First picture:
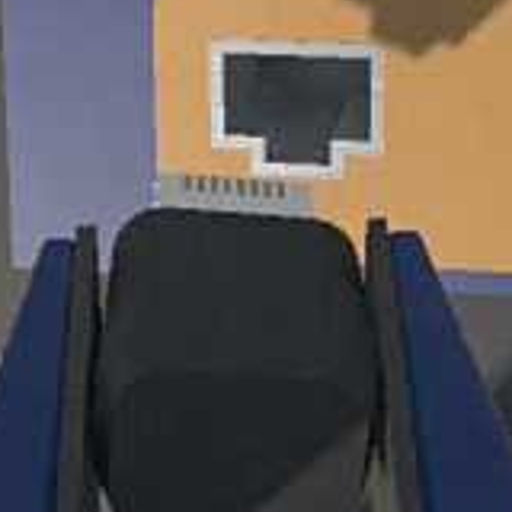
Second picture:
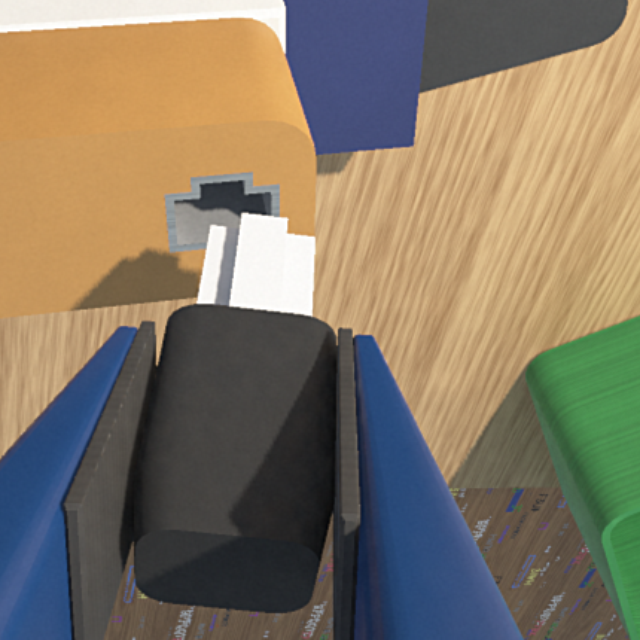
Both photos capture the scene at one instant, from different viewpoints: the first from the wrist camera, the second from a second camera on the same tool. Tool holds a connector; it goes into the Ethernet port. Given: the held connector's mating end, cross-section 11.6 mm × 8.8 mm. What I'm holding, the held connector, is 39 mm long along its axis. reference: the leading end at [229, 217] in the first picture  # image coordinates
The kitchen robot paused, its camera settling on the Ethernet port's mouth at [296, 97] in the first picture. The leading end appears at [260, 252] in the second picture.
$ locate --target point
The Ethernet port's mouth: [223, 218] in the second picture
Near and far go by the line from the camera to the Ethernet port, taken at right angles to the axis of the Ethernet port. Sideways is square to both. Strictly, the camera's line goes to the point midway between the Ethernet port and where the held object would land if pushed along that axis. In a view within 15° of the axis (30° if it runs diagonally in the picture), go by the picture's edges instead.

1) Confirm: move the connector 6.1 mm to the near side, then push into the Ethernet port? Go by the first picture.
No. Swing the connector's rear end 10 deg left and 6 deg to the far side, pivoting on its leading end. Roll it 6 deg counterclockwise, as seen from its rear end. Then make that move, and push it straight in.
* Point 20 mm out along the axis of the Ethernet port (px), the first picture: [252, 183]
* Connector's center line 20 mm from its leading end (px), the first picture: [233, 324]
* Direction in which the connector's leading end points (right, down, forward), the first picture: [-0.05, -0.22, 0.98]
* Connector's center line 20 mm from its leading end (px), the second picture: [245, 388]
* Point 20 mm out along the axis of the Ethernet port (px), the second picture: [242, 328]
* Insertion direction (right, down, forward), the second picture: [-0.17, -0.58, 0.79]
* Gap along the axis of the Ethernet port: 13.5 mm
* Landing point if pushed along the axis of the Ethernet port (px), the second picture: [246, 182]
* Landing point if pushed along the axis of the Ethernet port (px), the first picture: [261, 157]
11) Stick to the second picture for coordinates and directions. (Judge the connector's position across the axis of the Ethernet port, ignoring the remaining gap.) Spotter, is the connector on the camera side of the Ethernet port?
Yes
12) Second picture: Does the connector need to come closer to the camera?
No.
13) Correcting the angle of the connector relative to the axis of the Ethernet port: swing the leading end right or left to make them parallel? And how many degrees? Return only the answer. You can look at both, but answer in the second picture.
12 deg left
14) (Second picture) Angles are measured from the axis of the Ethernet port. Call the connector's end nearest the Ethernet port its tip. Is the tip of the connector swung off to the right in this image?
Yes.
